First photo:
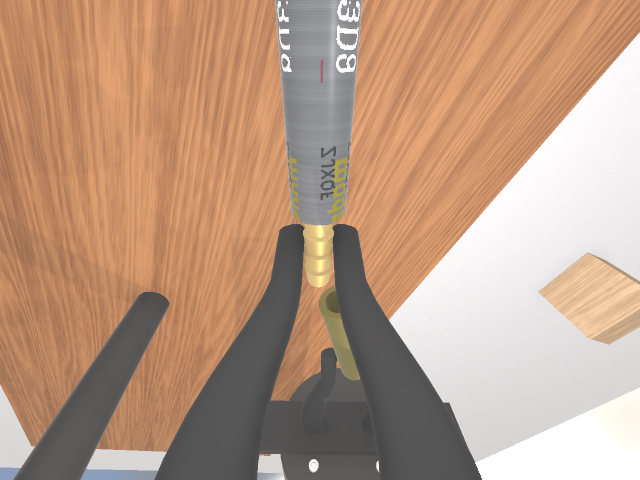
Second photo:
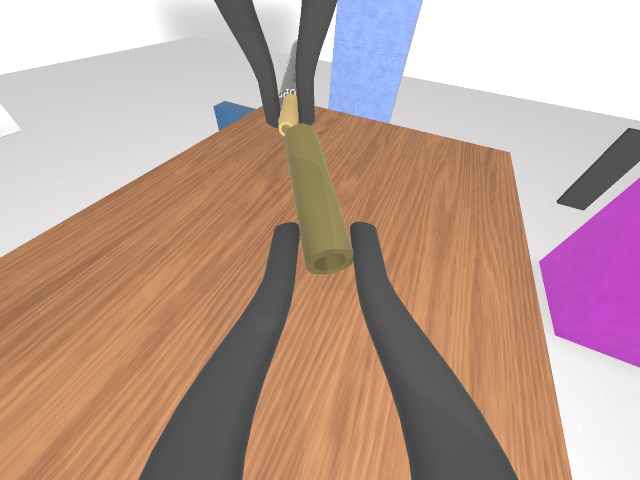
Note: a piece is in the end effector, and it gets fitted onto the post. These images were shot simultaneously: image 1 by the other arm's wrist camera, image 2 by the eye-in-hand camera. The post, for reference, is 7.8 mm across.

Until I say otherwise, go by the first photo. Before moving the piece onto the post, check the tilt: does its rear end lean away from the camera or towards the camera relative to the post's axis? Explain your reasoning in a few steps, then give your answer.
Leading end at (338, 301)
50 mm back along its center line: (353, 363)
If it were straight, that would be at (332, 373)
The difference has a component of 10.2 px away from the camera
At about 2.32 px/mm, that's 10.2 / 2.32 = 4.4 mm
Its rear end leans asin(4.4 / 50) = 5° that way, so its leading end points towards the camera
So: away
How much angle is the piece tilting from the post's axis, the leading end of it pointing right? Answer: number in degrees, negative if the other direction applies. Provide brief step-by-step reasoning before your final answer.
Leading end at (338, 301)
50 mm back along its center line: (353, 363)
If it were straight, that would be at (332, 373)
The difference has a component of 21.3 px right
At about 2.27 px/mm, that's 21.3 / 2.27 = 9.4 mm
Its rear end leans asin(9.4 / 50) = 11° that way, so its leading end points left
So: -11
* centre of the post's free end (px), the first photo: (318, 279)
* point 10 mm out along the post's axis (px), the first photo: (318, 300)
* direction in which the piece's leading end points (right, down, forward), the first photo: [-0.19, -0.73, -0.66]
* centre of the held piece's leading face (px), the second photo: (300, 139)
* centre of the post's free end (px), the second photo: (286, 129)
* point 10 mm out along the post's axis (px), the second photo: (284, 143)
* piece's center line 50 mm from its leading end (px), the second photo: (328, 256)
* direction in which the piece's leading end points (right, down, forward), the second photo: [-0.18, -0.81, 0.56]
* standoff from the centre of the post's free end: 9.0 mm
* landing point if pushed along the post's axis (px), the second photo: (302, 127)
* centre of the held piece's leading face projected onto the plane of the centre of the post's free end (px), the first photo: (339, 281)
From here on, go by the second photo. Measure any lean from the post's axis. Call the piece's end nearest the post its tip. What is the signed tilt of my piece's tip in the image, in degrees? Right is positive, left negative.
-12°
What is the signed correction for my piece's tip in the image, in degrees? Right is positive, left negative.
12°
